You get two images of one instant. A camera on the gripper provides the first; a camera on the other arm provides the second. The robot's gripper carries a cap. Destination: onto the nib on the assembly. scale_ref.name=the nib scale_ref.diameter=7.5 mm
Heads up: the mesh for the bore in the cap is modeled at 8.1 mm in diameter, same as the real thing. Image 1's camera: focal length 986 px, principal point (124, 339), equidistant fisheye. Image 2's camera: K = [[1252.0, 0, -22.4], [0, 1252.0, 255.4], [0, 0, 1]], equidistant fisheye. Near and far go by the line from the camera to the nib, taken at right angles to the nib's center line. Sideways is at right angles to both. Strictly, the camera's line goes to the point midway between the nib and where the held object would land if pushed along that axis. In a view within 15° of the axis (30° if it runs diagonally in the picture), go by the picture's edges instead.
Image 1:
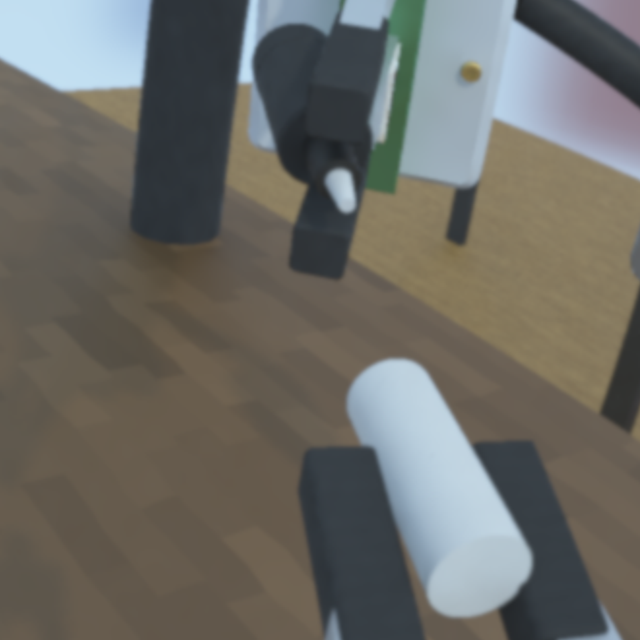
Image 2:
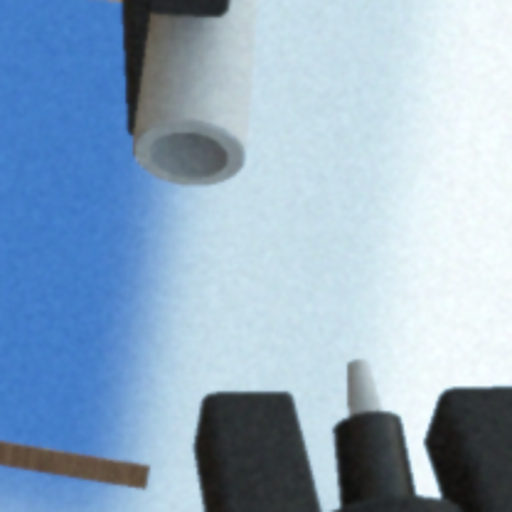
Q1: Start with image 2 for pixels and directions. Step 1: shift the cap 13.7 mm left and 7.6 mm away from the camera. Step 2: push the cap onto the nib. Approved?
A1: No. That move goes the wrong way. Tilt the cap's tail end 11 degrees left, pivoting on its leading end. Move the cap 13.7 mm right and 7.6 mm away from the camera. Then slide it straight on.
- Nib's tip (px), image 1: (347, 205)
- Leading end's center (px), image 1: (388, 396)
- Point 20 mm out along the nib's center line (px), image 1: (378, 294)
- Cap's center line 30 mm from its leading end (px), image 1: (466, 548)
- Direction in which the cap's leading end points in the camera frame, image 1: [-0.07, -0.50, 0.87]
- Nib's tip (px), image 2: (357, 364)
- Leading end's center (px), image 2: (188, 155)
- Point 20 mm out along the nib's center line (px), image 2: (328, 194)
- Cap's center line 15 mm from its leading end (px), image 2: (200, 43)
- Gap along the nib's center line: 22.1 mm
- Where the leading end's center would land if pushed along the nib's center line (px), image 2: (210, 348)
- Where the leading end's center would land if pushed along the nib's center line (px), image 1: (357, 292)
